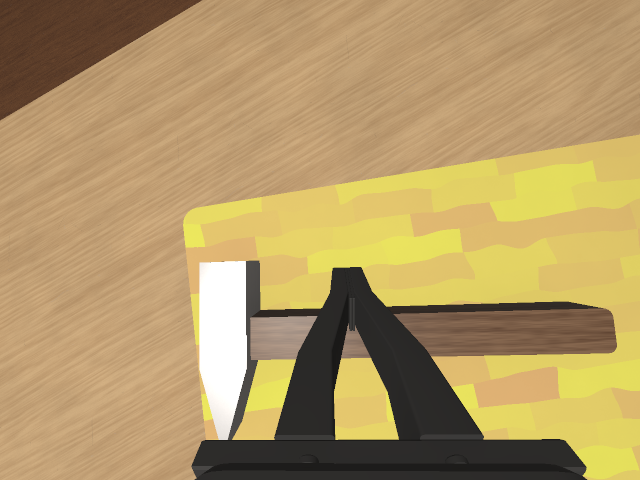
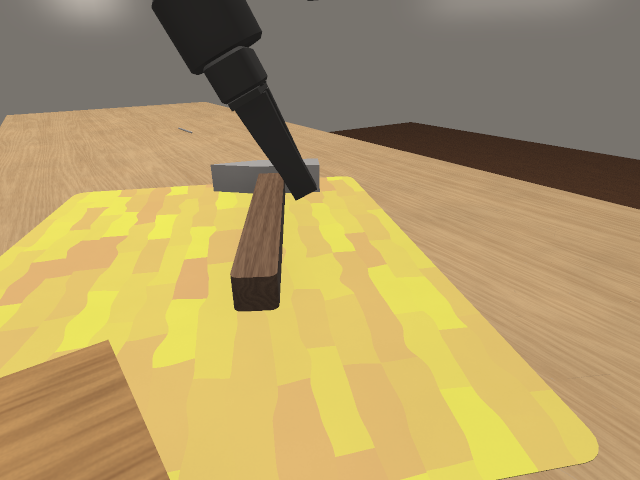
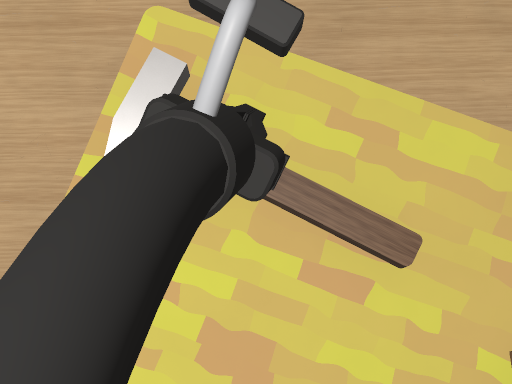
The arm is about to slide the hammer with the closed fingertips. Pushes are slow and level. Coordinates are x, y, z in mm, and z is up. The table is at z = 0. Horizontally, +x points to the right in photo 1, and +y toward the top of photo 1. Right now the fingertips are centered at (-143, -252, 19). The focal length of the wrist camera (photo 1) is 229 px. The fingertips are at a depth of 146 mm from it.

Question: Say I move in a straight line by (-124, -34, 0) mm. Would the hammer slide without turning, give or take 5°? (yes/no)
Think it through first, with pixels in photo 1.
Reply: The push goes from (347, 281) to (155, 334).
In photo 1, it goes mostly left.
The center of mass is at (253, 329).
The push's line passes above the center of mass.
Pushing left, above the center of mass, turns it counterclockwise.
Answer: no

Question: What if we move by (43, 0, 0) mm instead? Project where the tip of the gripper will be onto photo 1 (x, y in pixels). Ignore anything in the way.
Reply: (415, 282)

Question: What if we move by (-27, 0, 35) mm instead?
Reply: (295, 289)
